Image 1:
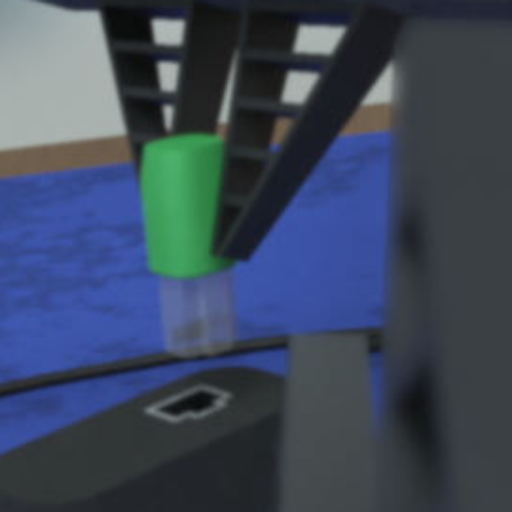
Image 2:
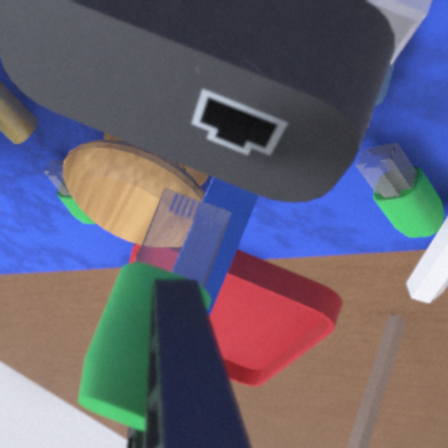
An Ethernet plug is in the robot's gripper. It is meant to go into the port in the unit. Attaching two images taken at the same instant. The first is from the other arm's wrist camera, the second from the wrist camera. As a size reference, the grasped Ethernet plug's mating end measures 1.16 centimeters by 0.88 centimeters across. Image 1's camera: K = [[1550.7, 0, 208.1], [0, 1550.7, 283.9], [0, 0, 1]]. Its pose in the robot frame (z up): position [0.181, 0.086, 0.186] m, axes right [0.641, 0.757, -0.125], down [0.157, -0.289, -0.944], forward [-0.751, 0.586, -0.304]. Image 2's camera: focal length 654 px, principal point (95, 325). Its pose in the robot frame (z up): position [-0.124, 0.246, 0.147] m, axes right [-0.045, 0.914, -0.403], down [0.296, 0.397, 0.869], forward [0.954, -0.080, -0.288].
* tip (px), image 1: (202, 347)
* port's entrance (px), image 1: (188, 403)
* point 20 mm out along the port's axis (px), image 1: (174, 301)
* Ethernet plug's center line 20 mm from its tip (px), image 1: (192, 239)
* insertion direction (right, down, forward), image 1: [0.13, 0.94, 0.30]
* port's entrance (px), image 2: (237, 123)
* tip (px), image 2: (194, 208)
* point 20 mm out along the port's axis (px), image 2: (193, 224)
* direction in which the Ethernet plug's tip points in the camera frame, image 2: [0.36, -0.89, 0.29]
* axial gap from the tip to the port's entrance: 13 mm
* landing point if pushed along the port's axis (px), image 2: (221, 146)
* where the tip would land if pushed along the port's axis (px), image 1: (211, 413)
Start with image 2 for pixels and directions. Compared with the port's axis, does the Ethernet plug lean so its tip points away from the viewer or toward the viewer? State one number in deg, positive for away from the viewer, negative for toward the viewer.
0
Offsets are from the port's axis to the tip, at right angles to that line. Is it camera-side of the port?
No.
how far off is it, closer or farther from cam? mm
farther, 8 mm
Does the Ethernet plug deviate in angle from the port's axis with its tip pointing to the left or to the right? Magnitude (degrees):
3° left
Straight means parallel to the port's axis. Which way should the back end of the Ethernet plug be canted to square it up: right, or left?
It should be canted left.
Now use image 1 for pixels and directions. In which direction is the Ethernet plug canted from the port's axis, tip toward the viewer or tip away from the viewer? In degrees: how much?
1° toward
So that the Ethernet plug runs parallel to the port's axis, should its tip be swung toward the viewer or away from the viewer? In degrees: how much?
1° away
